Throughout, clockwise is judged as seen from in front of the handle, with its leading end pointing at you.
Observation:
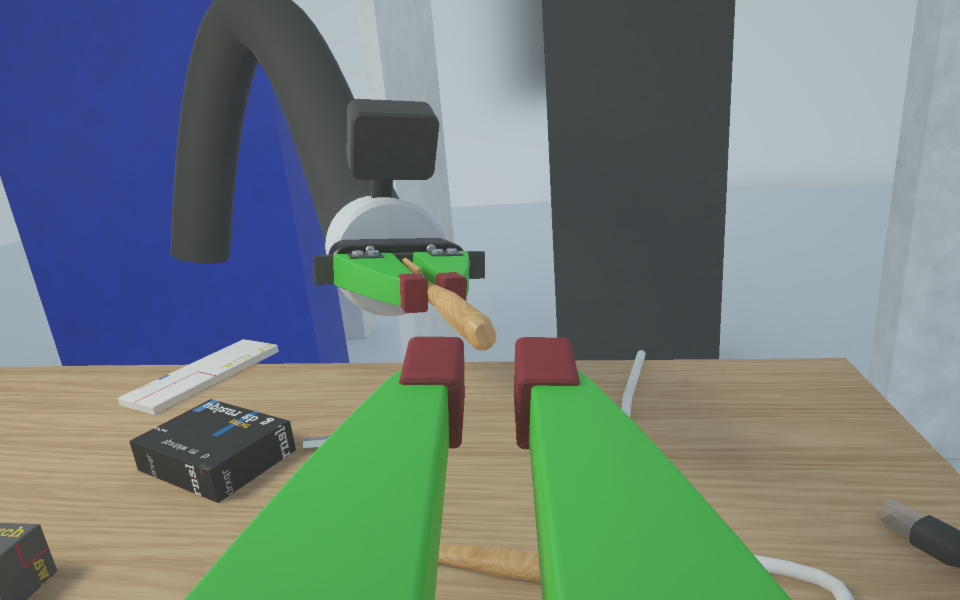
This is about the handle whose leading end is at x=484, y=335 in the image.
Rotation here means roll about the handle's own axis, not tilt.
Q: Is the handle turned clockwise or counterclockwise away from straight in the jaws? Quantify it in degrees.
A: Counterclockwise, 25°
